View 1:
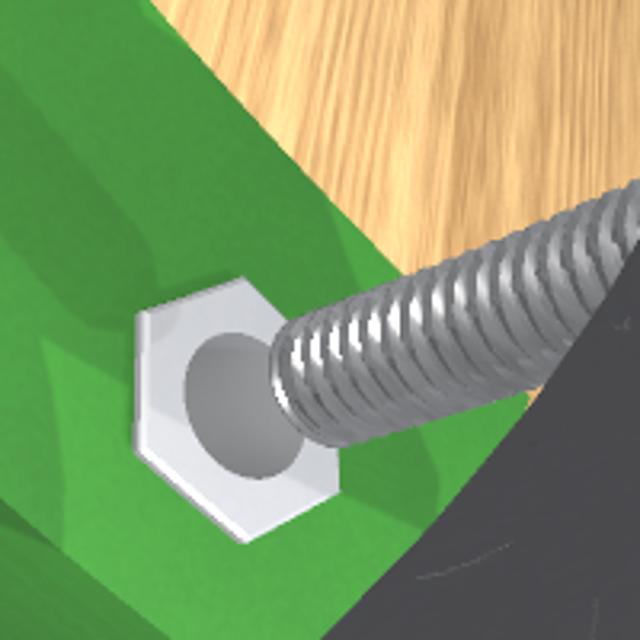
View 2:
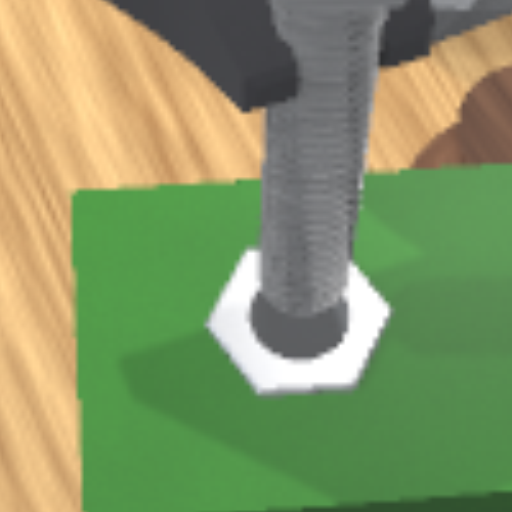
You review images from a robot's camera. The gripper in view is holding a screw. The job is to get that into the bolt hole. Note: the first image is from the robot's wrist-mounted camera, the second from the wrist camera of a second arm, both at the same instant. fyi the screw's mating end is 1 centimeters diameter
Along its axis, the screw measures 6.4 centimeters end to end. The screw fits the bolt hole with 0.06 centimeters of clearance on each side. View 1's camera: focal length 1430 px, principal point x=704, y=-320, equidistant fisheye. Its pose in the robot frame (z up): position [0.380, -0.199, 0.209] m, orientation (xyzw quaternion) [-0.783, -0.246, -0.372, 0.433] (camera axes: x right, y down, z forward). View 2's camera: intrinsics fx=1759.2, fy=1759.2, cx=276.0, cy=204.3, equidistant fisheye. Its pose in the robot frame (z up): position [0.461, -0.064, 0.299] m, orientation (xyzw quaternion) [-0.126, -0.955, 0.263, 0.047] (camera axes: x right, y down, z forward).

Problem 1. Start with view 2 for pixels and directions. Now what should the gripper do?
It's lined up and straight, so slide it straight in.
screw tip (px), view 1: x=319, y=381
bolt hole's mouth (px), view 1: x=246, y=405
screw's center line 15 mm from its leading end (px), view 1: x=473, y=329
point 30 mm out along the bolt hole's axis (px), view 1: x=552, y=304
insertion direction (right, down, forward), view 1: [-0.80, 0.49, 0.35]
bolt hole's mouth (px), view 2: x=299, y=315
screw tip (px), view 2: x=303, y=278
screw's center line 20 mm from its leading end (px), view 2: x=312, y=180
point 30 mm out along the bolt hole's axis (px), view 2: x=310, y=172
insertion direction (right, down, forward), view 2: [-0.02, 0.51, 0.86]
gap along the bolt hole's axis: 8.5 mm
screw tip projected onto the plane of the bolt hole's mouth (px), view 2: x=300, y=314
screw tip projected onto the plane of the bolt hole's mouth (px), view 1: x=245, y=404
